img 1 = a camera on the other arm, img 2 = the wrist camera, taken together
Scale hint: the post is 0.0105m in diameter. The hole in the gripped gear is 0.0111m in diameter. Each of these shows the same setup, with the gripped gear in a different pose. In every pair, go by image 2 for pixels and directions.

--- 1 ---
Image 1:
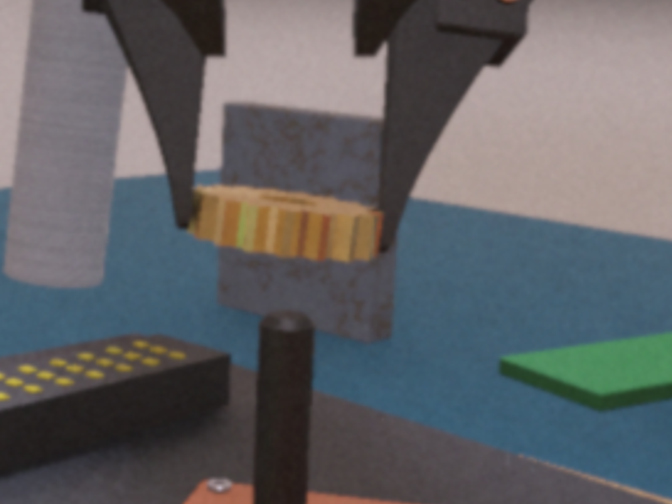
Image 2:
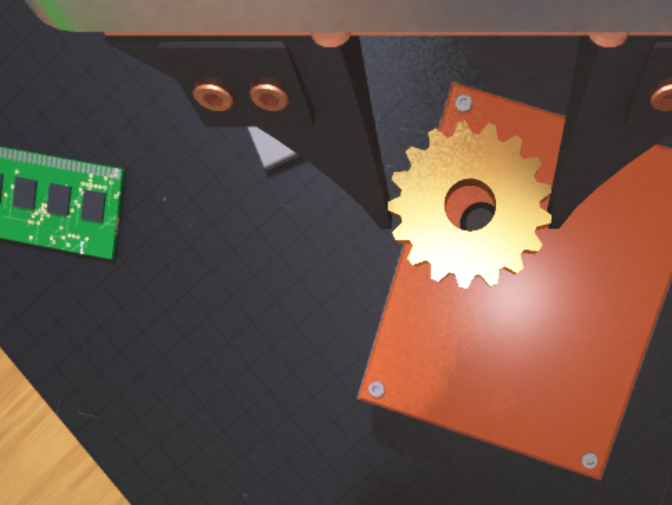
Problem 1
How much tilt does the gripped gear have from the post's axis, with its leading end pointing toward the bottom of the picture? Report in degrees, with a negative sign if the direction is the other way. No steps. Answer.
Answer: 2
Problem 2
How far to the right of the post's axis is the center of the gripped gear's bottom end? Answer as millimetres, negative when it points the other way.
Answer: -1.4
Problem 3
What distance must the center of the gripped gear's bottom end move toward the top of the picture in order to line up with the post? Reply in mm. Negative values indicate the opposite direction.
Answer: -1.5
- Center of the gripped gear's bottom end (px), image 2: [470, 210]
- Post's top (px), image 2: [480, 223]
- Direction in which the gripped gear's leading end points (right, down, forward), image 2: [0.00, -0.06, 1.00]
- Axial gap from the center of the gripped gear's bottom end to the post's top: 13.0 mm

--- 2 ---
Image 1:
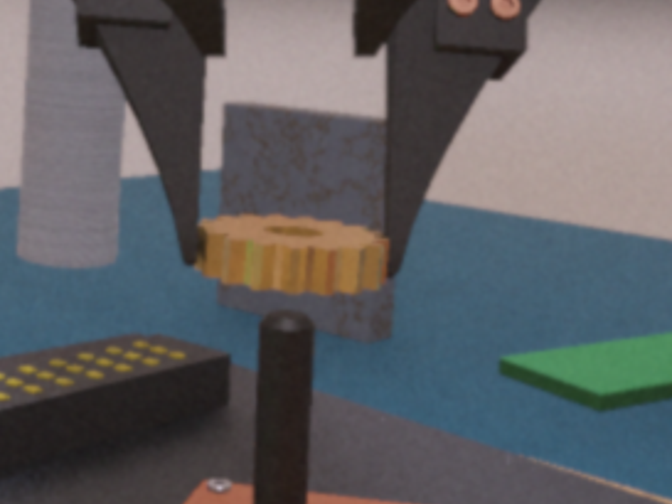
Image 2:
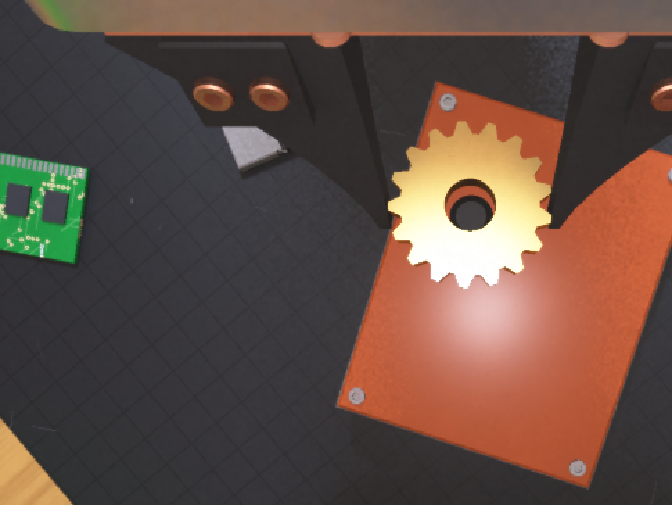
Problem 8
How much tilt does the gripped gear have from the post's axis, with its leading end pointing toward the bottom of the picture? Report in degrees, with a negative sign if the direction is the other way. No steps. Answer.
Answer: 0
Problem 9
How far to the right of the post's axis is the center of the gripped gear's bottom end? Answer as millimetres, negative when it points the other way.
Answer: 0.1
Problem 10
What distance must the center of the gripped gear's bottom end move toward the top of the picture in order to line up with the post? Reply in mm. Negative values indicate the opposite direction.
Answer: -0.1
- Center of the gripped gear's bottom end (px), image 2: [470, 210]
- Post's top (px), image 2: [471, 216]
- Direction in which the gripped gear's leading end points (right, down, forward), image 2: [0.00, -0.06, 1.00]
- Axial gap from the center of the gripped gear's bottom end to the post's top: 7.6 mm

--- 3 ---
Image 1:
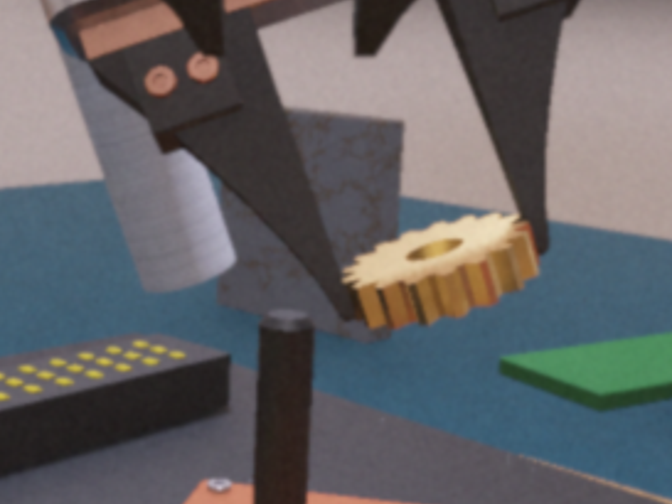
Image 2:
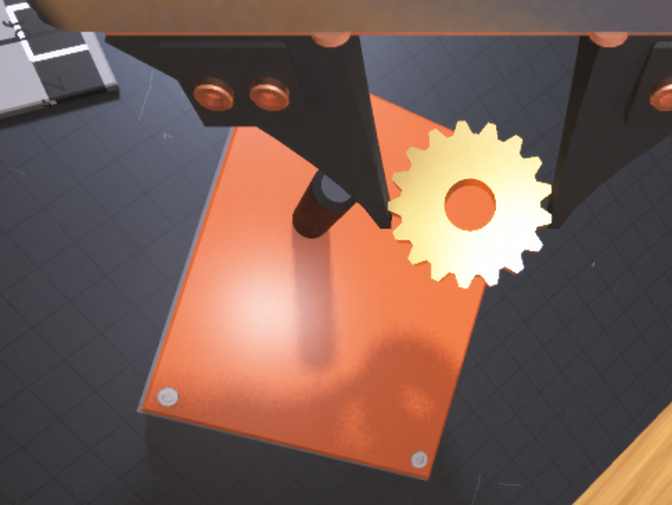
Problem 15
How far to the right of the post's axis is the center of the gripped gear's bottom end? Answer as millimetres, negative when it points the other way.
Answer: 28.3
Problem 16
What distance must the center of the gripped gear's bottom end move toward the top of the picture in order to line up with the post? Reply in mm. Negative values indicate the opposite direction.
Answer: 4.7
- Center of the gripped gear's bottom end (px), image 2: [470, 210]
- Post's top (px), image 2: [337, 185]
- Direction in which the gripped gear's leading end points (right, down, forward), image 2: [0.00, -0.06, 1.00]
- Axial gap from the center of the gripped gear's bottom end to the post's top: 6.3 mm
